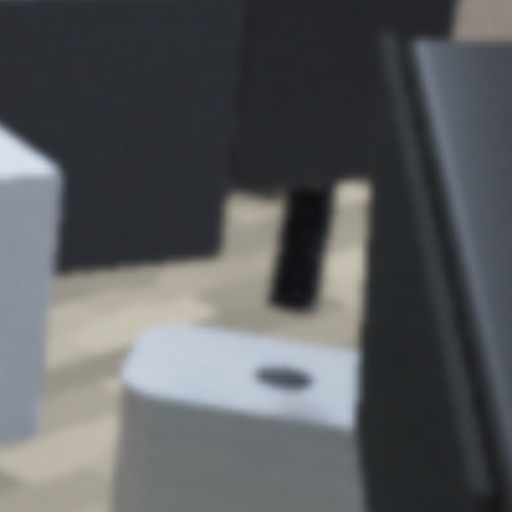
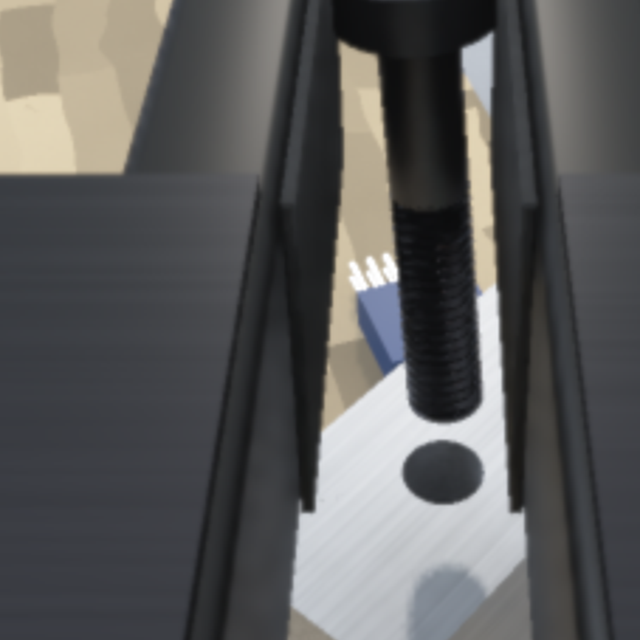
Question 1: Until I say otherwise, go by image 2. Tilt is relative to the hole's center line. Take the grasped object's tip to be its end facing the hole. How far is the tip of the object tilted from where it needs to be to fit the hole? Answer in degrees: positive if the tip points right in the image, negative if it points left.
+4°

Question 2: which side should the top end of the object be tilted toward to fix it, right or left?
right

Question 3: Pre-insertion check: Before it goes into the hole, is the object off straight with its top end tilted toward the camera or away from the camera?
Its top end is tilted 5° away from the camera.
